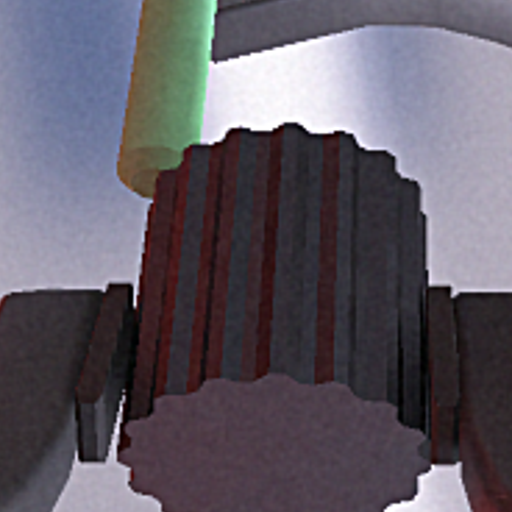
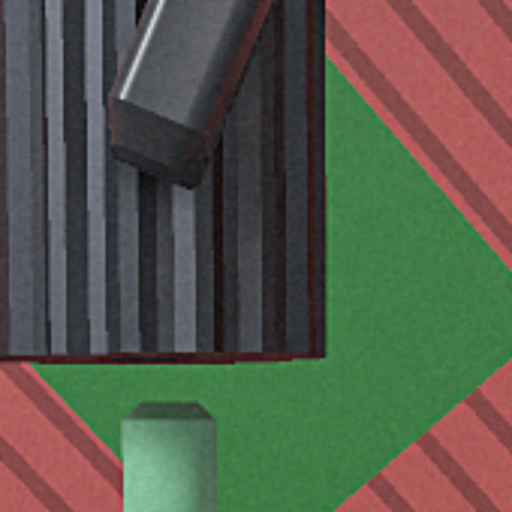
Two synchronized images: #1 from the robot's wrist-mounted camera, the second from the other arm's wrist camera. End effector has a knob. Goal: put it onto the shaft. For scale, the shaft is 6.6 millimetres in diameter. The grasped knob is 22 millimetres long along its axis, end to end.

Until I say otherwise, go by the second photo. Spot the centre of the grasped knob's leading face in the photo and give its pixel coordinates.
(152, 359)
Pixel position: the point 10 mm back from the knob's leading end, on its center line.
(150, 201)
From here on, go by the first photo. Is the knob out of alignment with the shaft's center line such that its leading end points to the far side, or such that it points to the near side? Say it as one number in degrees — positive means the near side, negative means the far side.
1
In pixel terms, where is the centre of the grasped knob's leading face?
(288, 214)
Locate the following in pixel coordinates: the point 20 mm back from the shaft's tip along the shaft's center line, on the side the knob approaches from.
(127, 395)
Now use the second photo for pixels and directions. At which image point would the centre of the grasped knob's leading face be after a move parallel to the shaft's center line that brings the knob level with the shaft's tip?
(152, 399)
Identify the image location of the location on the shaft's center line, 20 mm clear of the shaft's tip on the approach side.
(168, 113)
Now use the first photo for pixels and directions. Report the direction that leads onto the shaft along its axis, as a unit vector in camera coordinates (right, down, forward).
[0.00, -0.68, 0.73]
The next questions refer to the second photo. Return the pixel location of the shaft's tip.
(169, 402)
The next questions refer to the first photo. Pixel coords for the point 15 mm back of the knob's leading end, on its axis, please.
(279, 373)
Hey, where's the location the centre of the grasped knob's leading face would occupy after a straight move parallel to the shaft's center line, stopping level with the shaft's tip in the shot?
(289, 189)
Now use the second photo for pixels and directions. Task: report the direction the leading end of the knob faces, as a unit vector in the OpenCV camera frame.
[0.01, 1.00, 0.05]
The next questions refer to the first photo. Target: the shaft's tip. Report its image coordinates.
(155, 184)
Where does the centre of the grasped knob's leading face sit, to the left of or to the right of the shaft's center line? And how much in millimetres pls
11 mm right
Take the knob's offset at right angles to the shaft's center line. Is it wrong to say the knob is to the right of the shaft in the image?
No
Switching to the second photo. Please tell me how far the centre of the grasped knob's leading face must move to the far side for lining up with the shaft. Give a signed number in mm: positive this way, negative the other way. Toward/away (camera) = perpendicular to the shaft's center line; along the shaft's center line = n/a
11
